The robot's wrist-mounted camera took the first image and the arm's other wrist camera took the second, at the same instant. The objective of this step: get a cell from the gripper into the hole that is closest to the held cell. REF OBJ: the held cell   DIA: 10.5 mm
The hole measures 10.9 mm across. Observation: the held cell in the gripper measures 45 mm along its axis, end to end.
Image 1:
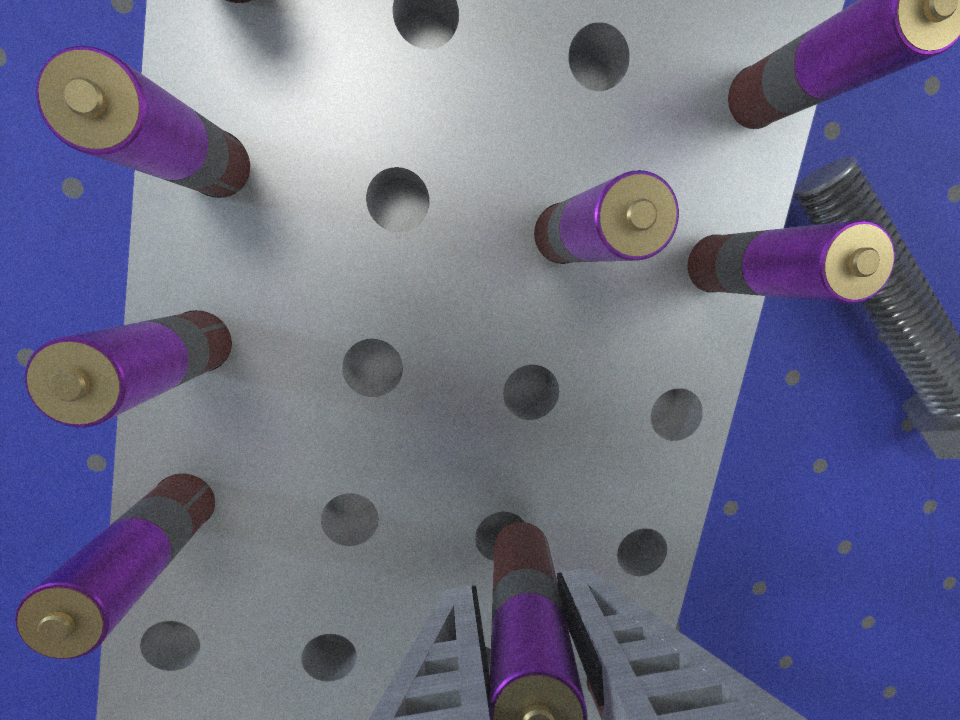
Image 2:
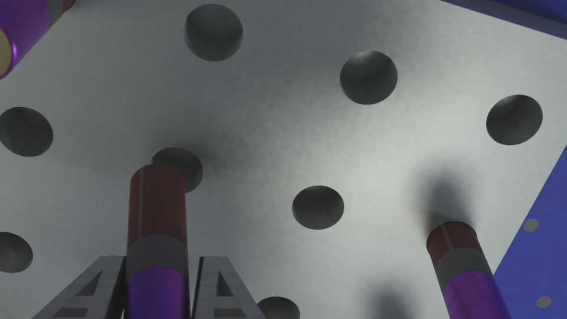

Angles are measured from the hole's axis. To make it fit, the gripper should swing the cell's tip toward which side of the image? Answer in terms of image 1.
Left
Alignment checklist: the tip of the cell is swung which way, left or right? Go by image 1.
right
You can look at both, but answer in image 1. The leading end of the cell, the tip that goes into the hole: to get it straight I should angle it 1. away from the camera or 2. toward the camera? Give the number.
2
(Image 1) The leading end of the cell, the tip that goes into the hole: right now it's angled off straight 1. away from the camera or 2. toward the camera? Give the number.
1
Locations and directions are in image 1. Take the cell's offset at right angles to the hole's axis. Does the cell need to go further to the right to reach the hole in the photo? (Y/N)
N
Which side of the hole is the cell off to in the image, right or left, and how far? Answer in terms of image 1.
Right, 2.9 mm
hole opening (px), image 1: [502, 536]
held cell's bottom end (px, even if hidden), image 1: [521, 547]
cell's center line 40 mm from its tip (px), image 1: [535, 693]
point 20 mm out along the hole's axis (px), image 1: [521, 600]
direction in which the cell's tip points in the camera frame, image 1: [0.04, -0.04, 1.00]
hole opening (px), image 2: [176, 171]
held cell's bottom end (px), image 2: [157, 183]
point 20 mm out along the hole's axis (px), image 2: [161, 227]
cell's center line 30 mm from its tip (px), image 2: [157, 300]
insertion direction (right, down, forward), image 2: [-0.01, -0.48, 0.88]
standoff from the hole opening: 5.0 mm
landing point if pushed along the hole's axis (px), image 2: [161, 171]
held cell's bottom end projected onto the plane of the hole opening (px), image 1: [516, 534]
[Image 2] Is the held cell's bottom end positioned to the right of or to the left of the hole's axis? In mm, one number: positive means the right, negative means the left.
-2.8
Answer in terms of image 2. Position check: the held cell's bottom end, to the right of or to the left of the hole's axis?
left
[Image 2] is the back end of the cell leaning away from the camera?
yes
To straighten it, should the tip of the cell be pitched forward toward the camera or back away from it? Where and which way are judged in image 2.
The tip should be pitched back away from the camera.
